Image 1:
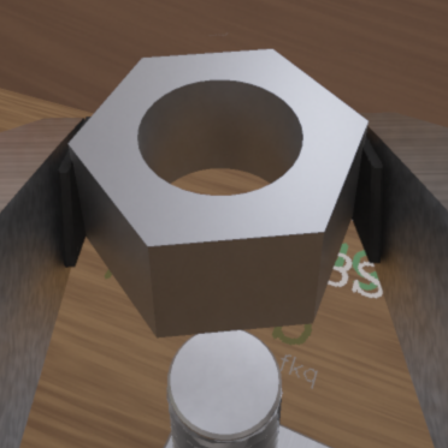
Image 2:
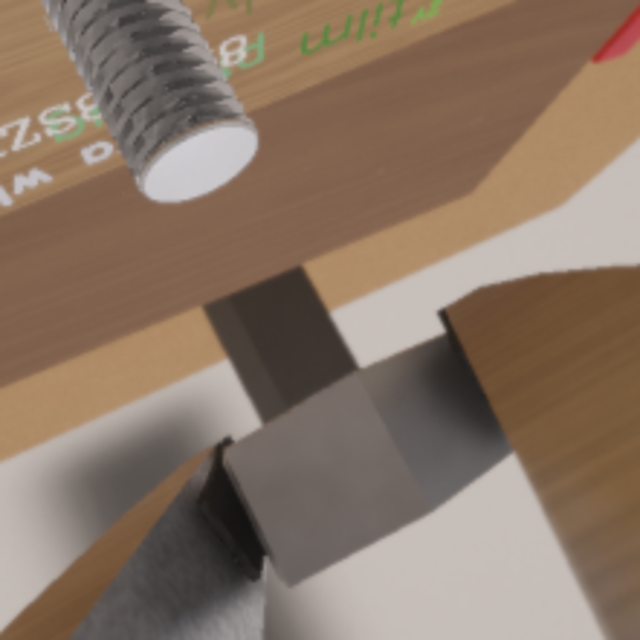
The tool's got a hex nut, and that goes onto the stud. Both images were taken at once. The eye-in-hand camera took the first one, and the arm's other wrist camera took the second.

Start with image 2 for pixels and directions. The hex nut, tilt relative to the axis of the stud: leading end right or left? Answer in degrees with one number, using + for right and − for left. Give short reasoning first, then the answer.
Leading end at [330, 399]
10 mm back along its center line: [366, 467]
If it were straight, that would be at [367, 466]
The difference has a component of 0.7 px left
At about 7.62 px/mm, that's 0.7 / 7.62 = 0.1 mm
Its rear end leans asin(0.1 / 10) = 1° that way, so its leading end points right
Answer: 1
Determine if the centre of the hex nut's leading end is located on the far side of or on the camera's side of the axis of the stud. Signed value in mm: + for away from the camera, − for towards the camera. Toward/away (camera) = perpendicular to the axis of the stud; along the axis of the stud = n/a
0.0
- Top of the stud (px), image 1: [224, 377]
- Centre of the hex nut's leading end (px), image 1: [220, 223]
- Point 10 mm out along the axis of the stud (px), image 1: [223, 344]
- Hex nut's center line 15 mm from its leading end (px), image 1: [220, 144]
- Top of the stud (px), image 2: [202, 166]
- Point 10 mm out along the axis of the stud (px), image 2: [232, 221]
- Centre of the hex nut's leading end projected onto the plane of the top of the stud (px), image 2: [202, 165]
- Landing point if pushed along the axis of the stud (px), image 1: [223, 377]
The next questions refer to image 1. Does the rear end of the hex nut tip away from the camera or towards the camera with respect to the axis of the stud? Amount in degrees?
0°
